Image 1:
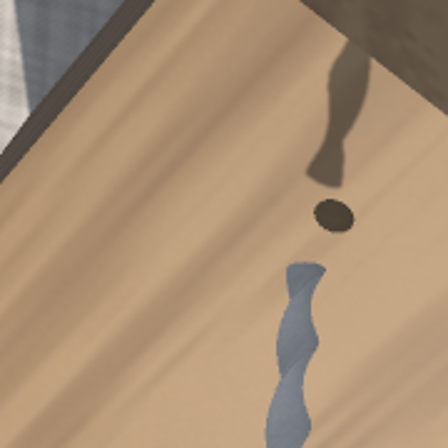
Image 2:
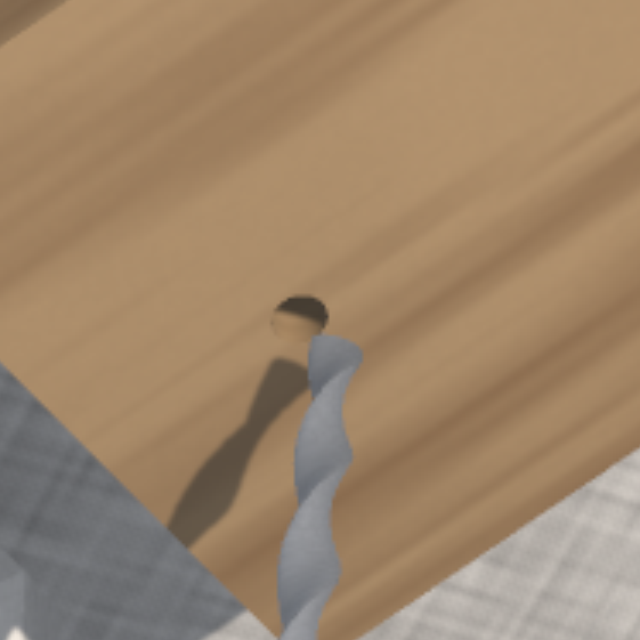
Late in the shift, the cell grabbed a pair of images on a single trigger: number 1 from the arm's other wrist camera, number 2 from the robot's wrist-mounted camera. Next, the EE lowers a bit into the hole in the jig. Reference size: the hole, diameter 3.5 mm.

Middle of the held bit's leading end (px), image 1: (306, 269)
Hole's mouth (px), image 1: (334, 216)
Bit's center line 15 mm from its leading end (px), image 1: (290, 412)
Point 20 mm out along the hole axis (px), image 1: (262, 407)
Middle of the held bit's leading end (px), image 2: (337, 347)
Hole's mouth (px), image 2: (299, 319)
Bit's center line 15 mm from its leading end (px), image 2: (313, 539)
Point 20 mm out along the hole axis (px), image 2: (343, 569)
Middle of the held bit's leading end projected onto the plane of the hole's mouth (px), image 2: (327, 298)
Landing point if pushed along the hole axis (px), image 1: (320, 231)
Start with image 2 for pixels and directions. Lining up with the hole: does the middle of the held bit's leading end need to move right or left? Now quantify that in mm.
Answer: Left, 1.9 mm
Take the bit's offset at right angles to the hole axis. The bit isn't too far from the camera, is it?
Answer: No, it isn't.
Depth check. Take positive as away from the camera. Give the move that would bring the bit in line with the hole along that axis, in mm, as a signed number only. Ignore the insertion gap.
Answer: +1.0
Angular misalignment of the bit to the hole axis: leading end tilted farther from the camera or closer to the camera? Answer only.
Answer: Farther
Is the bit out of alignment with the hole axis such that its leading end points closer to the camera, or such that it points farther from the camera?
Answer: Farther
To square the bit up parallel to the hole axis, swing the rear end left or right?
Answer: Right
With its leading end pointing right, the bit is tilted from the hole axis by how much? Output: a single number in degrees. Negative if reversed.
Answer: 12.0
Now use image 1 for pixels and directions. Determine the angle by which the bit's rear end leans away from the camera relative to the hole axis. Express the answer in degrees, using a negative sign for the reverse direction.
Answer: -6.9
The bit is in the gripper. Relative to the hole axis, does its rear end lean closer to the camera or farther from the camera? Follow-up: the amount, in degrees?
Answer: Closer, 6.9°
